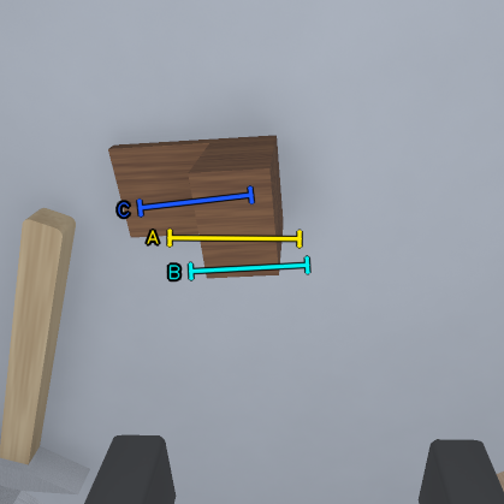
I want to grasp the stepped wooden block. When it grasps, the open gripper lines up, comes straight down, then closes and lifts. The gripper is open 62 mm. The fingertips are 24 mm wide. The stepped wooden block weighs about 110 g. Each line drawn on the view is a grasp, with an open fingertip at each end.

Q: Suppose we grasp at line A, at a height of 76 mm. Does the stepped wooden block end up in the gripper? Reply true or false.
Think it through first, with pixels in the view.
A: Open fingertips: (169, 237) and (299, 238)
Way in: clear.
Between the pads: nothing. They close 7 mm short of it.
Answer: false
